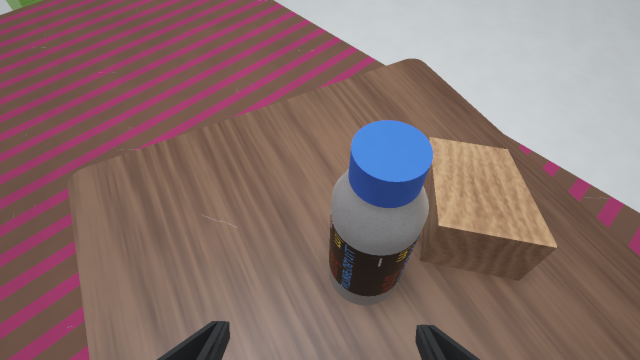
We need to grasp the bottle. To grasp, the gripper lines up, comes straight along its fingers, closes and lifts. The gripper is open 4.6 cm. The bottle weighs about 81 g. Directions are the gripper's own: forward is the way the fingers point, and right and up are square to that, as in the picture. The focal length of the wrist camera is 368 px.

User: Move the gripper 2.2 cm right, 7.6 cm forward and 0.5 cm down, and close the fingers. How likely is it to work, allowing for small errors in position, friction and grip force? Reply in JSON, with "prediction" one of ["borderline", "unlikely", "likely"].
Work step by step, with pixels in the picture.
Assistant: Open fingertips: (321, 234) and (423, 236)
Their height above the table: 5.2 cm
Way in: clear.
The fingers overlap it by 2.1 cm from their tips.
Width at the pads: 3.8 cm
Once gripped, the pads press on it about 15° from head-on.
Weight: about 81 g
Center of mass: (372, 231)
The pads can hold that.
Answer: {"prediction": "likely"}

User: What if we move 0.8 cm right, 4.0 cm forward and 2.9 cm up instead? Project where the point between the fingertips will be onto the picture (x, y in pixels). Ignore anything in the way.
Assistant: (348, 180)
